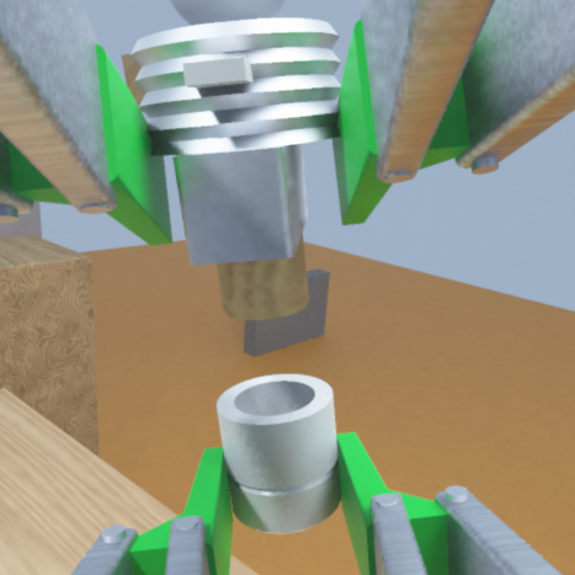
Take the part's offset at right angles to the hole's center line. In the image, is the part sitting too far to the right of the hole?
Yes
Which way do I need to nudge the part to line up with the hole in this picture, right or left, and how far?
Left, 0.6 mm
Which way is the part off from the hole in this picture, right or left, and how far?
Right, 0.6 mm
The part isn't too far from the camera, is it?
No, it isn't.
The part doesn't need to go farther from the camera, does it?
Yes, it does.
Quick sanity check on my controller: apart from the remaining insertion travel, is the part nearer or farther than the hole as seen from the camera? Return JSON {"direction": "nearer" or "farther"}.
{"direction": "nearer"}
